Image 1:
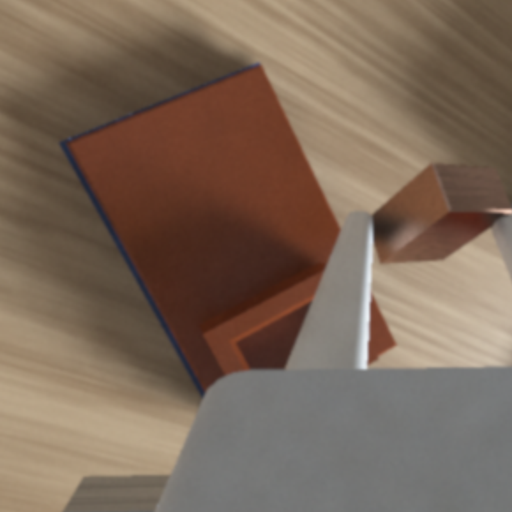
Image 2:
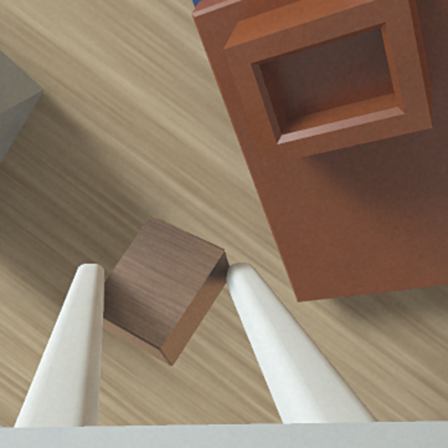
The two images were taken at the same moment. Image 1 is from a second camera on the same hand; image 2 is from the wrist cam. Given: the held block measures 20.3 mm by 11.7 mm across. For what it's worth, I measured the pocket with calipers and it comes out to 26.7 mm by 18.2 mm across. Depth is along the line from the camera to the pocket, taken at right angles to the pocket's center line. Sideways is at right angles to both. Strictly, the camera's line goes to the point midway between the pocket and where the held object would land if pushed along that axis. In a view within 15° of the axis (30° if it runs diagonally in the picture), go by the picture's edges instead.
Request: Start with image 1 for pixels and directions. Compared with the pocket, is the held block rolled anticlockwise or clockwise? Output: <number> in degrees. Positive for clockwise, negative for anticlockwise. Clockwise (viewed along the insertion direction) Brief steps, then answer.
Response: Across its leading end, its midline runs from (398,221) to (411,261)
Matched to the pocket, that would run from (392,223) to (416,259)
So it's rolled about 21° clockwise
Answer: +21
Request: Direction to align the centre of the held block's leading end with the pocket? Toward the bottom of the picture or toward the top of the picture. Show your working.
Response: Leading end at (404,241), pocket at (295,347)
Gap along the axis ≈ 27.2 mm
Pushed straight in, it lands at (370,239)
Its miss has a component of 126.9 px toward the top of the picture
Scale that way ≈ 3.58 px/mm
Offset = 126.9 / 3.58 = 35.4 mm
Answer: down
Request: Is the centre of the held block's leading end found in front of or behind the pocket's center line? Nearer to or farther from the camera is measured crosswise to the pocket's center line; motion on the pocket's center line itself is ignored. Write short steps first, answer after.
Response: Image 1: leading end at (404,241), pocket at (295,347)
Image 2: leading end at (192,243), pocket at (326,88)
Let g be the gap along the axis, d the offset away from image 1's camera, and s the offset downward in image 1
s ≈ -35.5 mm
In image 1 it looks 3.3 mm out along the axis: 0.27 g + 0.9 d + 0.35 s = 3.3
In image 2 it looks 38.8 mm out along the axis: 0.42 g - 0.31 d - 0.85 s = 38.8
Solving: g = 27.4 mm, d = 9.3 mm
Answer: behind
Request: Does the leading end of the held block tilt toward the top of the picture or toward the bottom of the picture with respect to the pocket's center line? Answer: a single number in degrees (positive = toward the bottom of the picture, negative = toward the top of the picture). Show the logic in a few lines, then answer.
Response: Leading end at (404,241)
20 mm back along its center line: (455,202)
If it were straight, that would be at (437,243)
The difference has a component of 47.4 px toward the top of the picture
At about 4.44 px/mm, that's 47.4 / 4.44 = 10.7 mm
Its rear end leans asin(10.7 / 20) = 32° that way, so its leading end points toward the bottom of the picture
Answer: +32
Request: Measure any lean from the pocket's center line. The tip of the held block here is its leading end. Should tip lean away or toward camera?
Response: away
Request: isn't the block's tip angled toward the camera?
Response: yes
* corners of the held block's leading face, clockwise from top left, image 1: (366,221), (426,221), (440,259), (380,263)
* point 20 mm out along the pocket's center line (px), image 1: (312,361)
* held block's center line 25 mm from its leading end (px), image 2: (133,331)
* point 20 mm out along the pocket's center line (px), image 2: (315,131)
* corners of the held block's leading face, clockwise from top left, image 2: (153,216), (224,249), (231,270), (164,238)
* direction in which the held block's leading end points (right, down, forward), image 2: [0.55, -0.81, 0.20]
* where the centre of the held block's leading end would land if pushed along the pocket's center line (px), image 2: (218,181)
